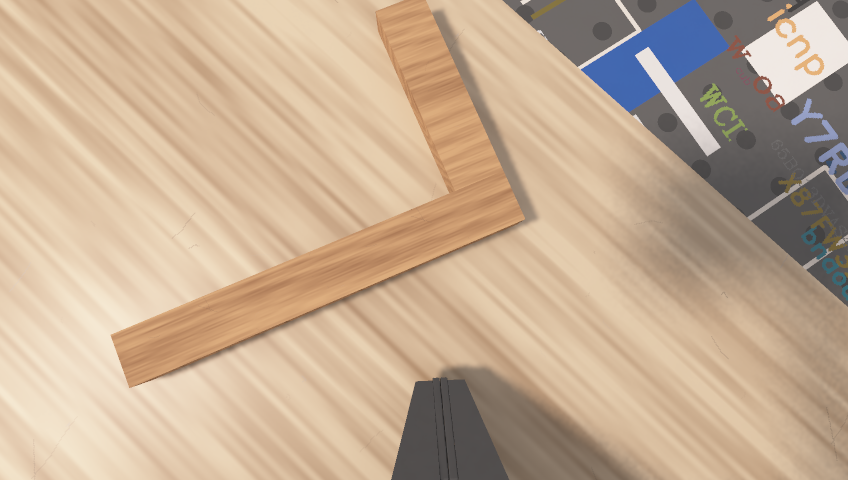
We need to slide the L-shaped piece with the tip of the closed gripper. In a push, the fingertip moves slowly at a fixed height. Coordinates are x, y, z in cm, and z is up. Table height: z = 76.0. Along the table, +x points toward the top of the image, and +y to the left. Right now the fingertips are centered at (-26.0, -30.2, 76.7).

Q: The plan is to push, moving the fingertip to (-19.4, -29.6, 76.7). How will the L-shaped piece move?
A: It slides, and turns counterclockwise by about 20° (seen from above).

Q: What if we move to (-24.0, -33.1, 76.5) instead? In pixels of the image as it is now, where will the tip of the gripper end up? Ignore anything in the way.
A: (538, 324)

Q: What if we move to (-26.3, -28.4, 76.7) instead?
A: (377, 405)
